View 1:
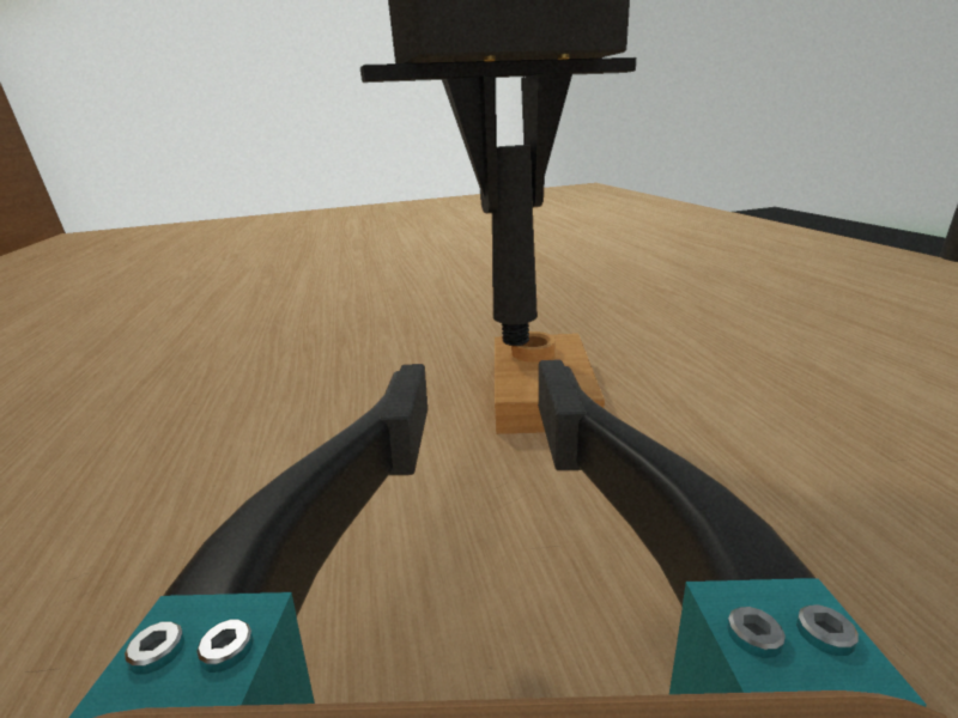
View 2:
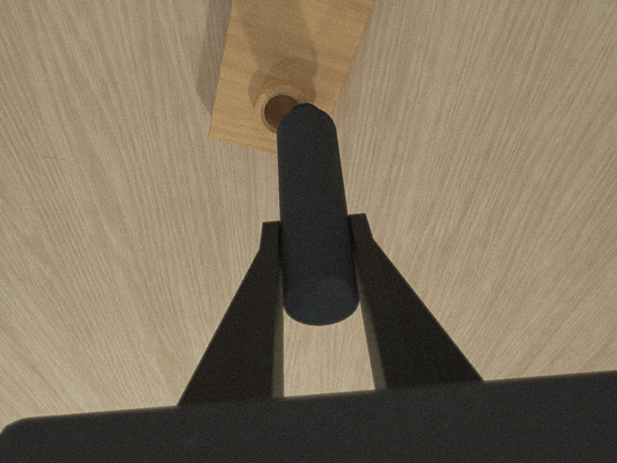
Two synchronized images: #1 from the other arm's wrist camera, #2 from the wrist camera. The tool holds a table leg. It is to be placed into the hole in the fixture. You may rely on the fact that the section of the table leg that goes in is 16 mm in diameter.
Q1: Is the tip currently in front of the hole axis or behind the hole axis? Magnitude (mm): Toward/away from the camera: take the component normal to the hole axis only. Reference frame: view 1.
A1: in front, 1.3 mm
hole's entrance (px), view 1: (533, 339)
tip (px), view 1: (515, 340)
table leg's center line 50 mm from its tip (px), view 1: (513, 254)
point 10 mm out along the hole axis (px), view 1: (533, 323)
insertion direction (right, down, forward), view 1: [0.06, 0.89, 0.44]
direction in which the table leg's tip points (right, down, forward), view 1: [0.06, 0.89, 0.44]
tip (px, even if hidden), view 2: (305, 119)
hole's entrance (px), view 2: (282, 114)
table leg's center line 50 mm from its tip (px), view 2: (310, 183)
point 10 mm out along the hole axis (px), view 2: (282, 124)
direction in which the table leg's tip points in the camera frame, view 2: [-0.04, -0.66, 0.75]
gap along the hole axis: 0.1 mm
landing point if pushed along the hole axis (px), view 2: (305, 119)
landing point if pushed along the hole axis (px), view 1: (515, 341)
